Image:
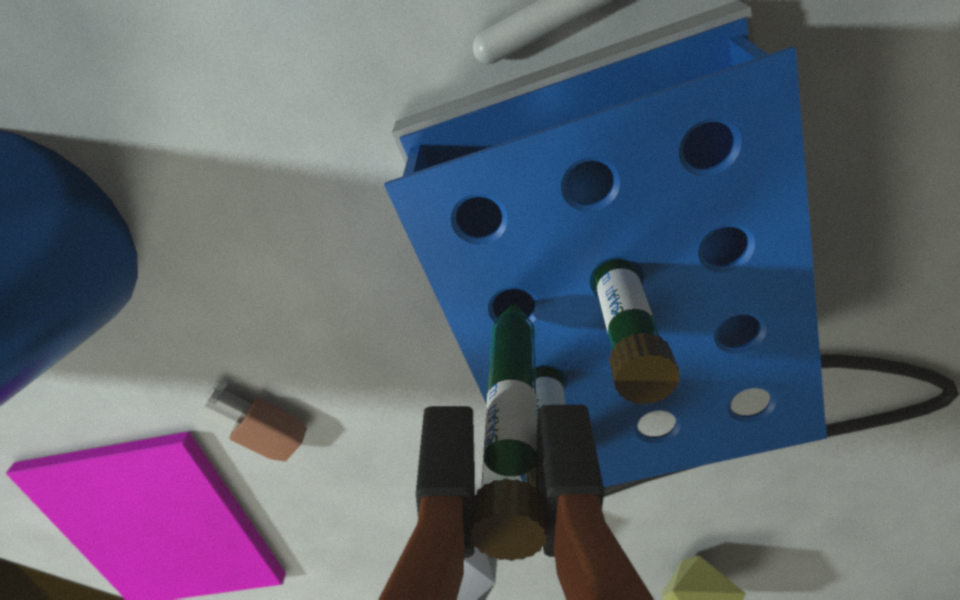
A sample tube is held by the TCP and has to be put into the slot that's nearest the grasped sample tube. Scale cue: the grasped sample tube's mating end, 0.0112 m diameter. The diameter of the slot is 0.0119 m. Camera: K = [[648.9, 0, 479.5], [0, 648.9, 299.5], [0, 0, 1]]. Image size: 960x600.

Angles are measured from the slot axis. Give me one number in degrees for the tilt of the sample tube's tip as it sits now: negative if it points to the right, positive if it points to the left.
-3°
